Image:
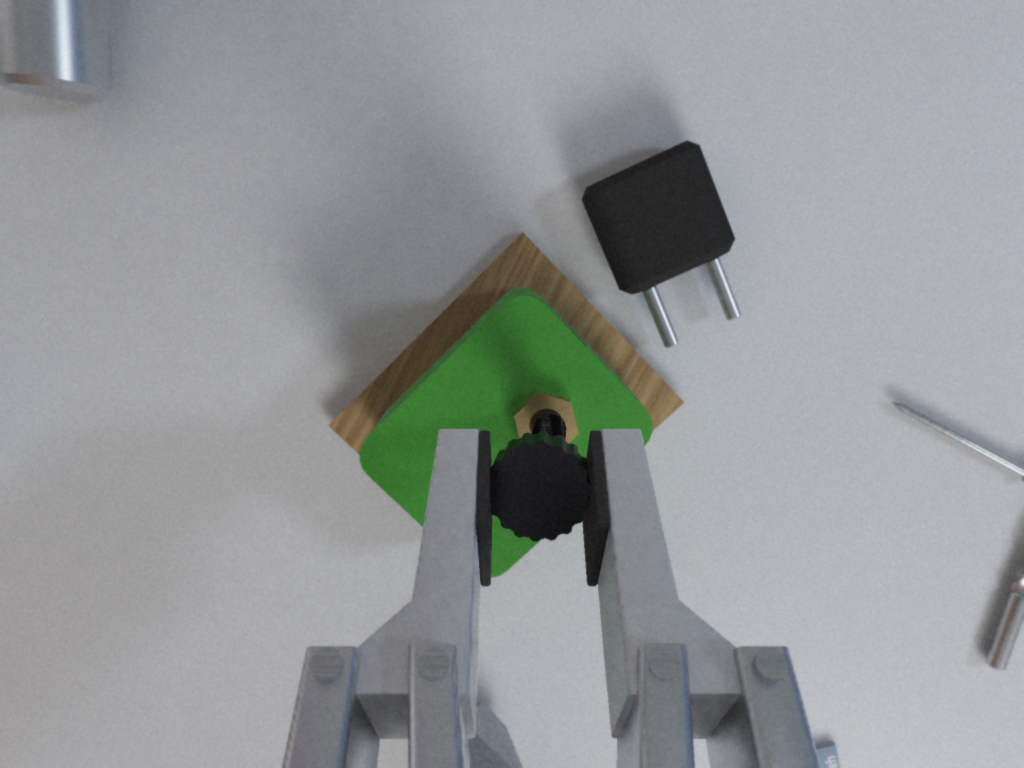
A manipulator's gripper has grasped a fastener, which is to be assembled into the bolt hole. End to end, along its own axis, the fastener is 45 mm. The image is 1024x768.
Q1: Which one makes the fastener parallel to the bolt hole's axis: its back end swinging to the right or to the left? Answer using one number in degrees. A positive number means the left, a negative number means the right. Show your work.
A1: Tip at (550,427)
30 mm back along its center line: (543,465)
If it were straight, that would be at (558,466)
The difference has a component of 14.9 px to the left
At about 4.95 px/mm, that's 14.9 / 4.95 = 3.0 mm
Its back end leans asin(3.0 / 30) = 6° that way, so its tip points to the right
Answer: -6
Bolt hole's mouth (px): (546,425)
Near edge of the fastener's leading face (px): (547,412)
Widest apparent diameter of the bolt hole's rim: 34 px
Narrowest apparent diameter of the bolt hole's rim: 33 px
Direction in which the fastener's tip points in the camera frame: [0.10, -0.20, 0.98]
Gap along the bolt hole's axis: 3.3 mm
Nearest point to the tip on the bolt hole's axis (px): (547,428)
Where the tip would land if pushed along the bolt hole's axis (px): (549,424)
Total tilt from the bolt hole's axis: 6°
